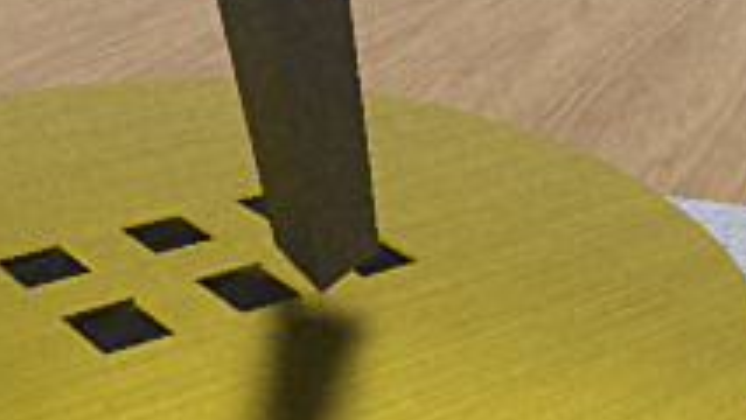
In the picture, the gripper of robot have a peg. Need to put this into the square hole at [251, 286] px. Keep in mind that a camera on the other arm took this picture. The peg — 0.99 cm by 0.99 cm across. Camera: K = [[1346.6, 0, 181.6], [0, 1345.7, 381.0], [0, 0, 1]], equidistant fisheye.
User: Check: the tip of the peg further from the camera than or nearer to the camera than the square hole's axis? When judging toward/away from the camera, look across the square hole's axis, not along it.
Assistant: Further
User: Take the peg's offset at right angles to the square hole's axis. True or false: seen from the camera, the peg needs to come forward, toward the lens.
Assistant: True
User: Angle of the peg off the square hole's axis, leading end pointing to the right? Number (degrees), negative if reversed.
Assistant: +9
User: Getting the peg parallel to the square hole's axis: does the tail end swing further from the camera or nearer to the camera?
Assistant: Further
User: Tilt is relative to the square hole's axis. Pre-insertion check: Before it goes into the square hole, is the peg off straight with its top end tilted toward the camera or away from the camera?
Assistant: Its top end is tilted 32° toward the camera.
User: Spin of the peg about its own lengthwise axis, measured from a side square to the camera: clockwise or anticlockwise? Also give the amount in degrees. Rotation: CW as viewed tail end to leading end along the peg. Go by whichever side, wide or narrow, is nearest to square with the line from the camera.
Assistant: Anticlockwise, 31 deg
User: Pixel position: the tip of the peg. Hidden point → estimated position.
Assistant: (327, 248)
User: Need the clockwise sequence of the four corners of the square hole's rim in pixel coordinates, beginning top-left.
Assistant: (198, 280), (260, 263), (305, 292), (243, 311)
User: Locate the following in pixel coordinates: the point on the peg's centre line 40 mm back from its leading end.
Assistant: (291, 47)
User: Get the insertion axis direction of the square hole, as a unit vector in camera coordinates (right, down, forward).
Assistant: [-0.02, 0.86, 0.52]
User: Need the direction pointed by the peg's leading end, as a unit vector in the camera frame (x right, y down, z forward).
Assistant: [0.18, 0.45, 0.87]
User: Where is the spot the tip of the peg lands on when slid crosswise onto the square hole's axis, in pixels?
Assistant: (253, 256)
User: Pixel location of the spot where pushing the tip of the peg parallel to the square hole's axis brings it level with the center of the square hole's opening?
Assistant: (324, 277)
